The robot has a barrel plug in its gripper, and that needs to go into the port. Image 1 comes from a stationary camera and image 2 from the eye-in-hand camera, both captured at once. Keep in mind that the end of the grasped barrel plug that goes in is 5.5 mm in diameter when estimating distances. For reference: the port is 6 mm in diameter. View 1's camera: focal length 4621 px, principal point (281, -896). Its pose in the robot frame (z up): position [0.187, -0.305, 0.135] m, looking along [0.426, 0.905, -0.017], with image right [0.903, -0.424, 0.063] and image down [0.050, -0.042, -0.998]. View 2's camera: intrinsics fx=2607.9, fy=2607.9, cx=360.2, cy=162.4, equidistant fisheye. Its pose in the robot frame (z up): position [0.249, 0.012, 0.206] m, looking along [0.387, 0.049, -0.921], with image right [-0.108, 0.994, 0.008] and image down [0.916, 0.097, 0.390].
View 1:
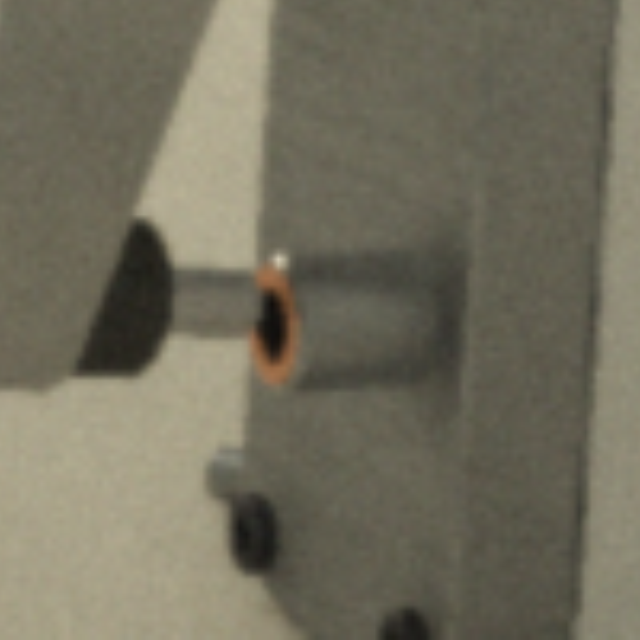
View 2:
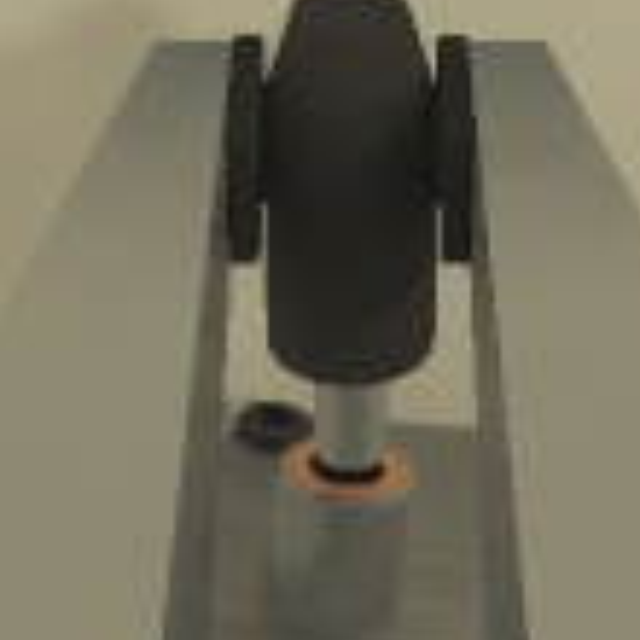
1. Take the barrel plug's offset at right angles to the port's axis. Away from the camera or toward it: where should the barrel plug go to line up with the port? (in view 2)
Away from it

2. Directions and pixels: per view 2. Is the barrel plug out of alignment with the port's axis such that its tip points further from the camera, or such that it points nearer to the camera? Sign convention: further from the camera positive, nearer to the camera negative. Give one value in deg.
9

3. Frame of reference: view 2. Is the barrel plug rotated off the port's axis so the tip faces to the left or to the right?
Right
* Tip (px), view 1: (250, 305)
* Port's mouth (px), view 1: (272, 325)
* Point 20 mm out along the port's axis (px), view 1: (39, 341)
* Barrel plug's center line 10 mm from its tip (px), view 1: (143, 298)
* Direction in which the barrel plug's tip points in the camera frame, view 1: [0.83, 0.19, 0.52]
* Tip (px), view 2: (351, 455)
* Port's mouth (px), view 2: (346, 467)
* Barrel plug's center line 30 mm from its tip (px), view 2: (350, 114)
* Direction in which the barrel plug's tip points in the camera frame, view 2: [0.00, 0.85, 0.52]
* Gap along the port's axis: 2.0 mm
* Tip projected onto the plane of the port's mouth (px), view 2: (348, 478)
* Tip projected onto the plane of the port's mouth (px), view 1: (273, 303)
